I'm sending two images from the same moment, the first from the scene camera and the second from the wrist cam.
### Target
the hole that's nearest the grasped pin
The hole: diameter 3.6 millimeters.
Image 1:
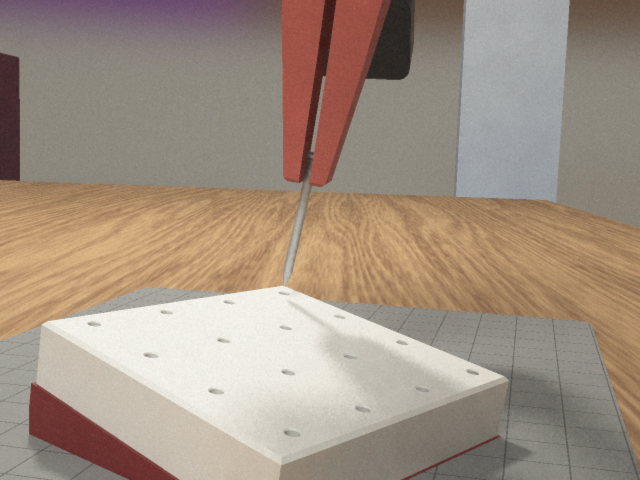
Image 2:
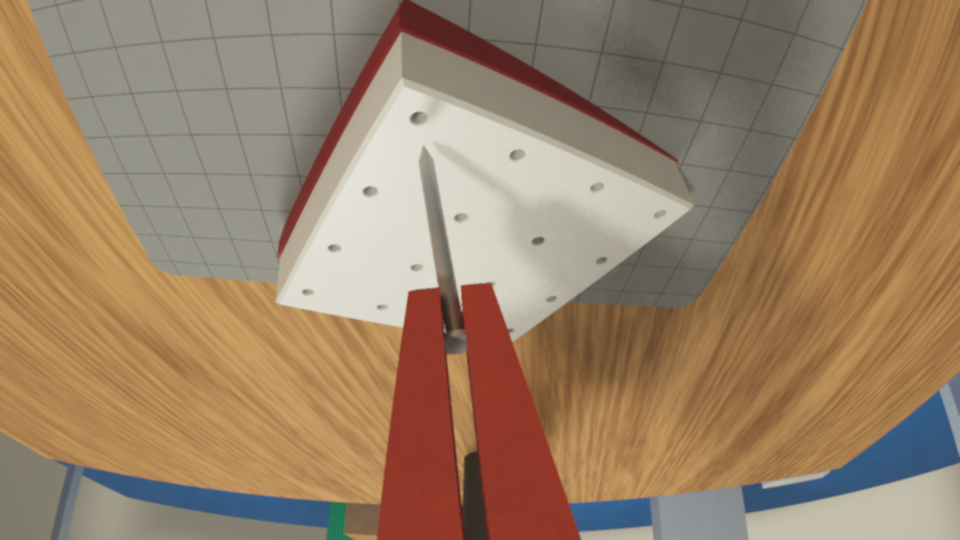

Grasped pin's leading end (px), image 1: (284, 286)
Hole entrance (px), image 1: (284, 293)
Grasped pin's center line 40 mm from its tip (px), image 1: (310, 171)
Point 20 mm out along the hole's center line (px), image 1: (292, 236)
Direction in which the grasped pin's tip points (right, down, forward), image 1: [-0.22, 0.95, 0.23]
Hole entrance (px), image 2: (419, 118)
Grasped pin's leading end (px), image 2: (423, 145)
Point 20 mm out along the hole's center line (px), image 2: (423, 190)
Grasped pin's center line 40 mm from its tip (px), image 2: (452, 314)
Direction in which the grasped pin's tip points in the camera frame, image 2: [-0.18, -0.83, 0.53]
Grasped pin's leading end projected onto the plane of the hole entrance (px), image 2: (422, 134)
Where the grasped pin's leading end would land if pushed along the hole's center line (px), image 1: (282, 296)
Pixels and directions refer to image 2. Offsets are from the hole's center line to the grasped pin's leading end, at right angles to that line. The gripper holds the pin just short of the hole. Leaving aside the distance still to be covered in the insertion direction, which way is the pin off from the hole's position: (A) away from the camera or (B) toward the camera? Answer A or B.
A
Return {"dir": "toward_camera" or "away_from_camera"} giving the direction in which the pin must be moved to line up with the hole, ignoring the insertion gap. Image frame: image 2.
{"dir": "toward_camera"}
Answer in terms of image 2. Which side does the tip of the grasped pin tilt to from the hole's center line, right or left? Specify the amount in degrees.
Left, 4°
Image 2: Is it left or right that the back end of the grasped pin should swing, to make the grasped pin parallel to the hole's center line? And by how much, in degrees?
Left, 4°
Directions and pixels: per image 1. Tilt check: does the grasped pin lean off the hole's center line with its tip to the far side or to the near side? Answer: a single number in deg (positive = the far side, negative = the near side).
1
